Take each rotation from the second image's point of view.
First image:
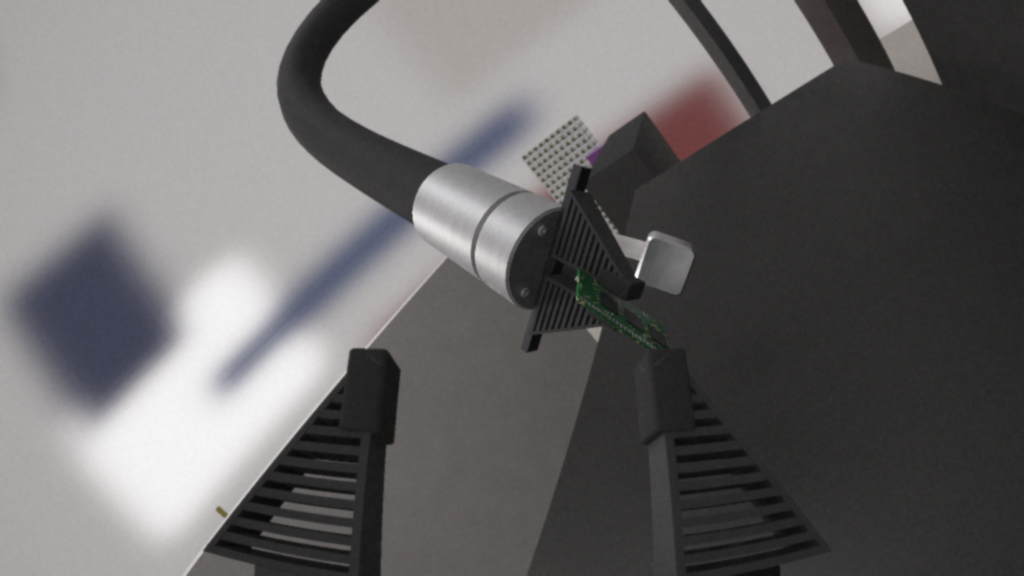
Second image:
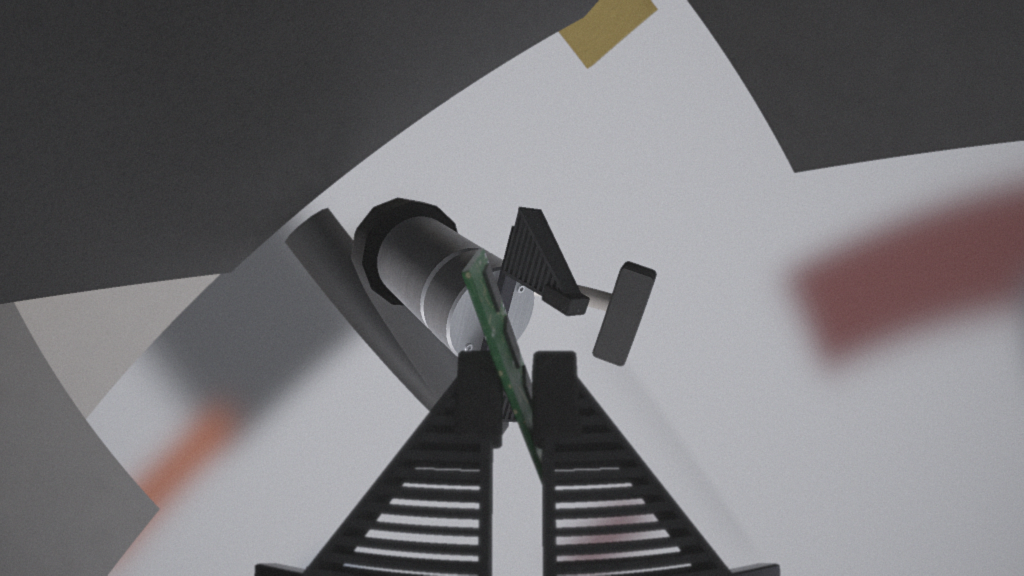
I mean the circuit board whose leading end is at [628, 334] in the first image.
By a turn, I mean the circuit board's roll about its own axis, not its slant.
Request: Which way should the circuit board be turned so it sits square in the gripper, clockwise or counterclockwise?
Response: clockwise
